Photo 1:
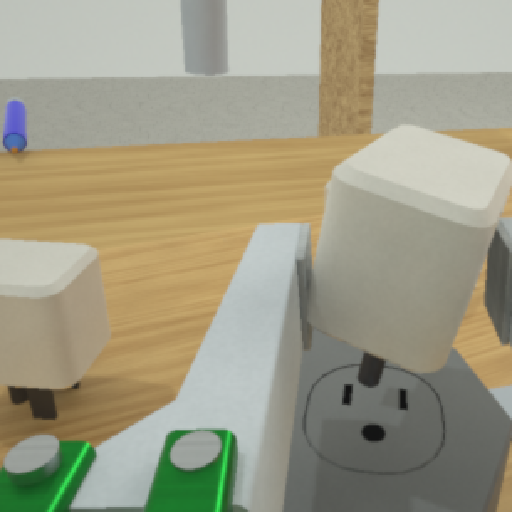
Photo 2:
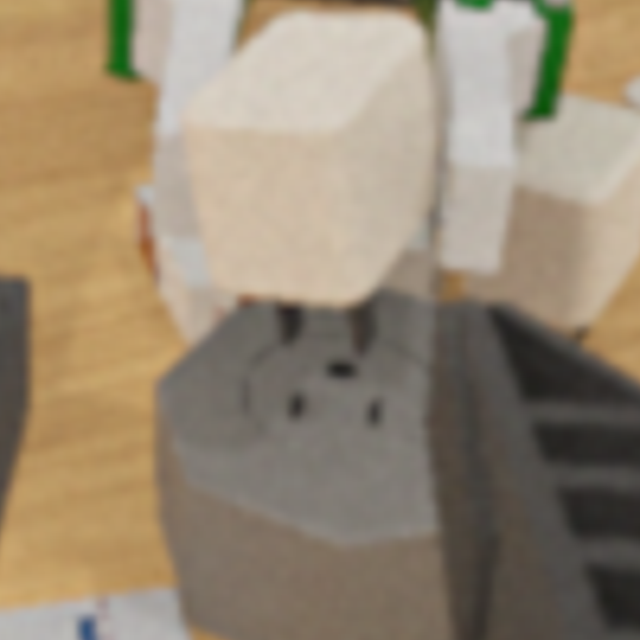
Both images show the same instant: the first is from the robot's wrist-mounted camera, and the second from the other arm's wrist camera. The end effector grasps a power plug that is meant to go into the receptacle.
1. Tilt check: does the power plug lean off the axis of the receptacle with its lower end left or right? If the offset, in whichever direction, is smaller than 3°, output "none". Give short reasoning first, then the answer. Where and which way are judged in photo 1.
Lower end at (377, 364)
30 mm back along its center line: (413, 242)
If it were straight, that would be at (387, 236)
The difference has a component of 26.1 px right
At about 5.32 px/mm, that's 26.1 / 5.32 = 4.9 mm
Its back end leans asin(4.9 / 30) = 9° that way, so its lower end points left
Answer: Left
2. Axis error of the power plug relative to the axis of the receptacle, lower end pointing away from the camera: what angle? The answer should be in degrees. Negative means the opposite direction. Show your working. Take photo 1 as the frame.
If it were straight, the power plug would be seen about 52° from end-on
It's seen about 51° from end-on
Its back end leans 52 - 51 = 1° toward the camera, so its lower end points away from the camera
Answer: 1
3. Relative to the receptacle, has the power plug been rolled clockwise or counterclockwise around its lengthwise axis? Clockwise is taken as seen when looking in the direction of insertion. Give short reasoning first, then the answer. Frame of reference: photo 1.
Across its lower end, its midline runs from (347, 351) to (408, 378)
Matched to the receptacle, that would run from (344, 357) to (410, 371)
So it's rolled about 18° clockwise
Answer: Clockwise
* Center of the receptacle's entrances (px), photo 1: (374, 412)
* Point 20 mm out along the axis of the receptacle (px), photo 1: (380, 337)
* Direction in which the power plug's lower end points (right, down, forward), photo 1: [-0.20, 0.88, 0.43]
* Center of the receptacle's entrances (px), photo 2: (338, 390)
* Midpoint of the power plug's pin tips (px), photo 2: (342, 325)
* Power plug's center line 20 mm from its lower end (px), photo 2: (326, 217)
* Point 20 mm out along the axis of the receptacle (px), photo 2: (343, 289)
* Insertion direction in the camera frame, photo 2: [-0.01, 0.87, 0.49]
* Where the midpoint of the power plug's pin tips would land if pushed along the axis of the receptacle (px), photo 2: (339, 391)
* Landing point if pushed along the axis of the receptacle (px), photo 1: (373, 412)
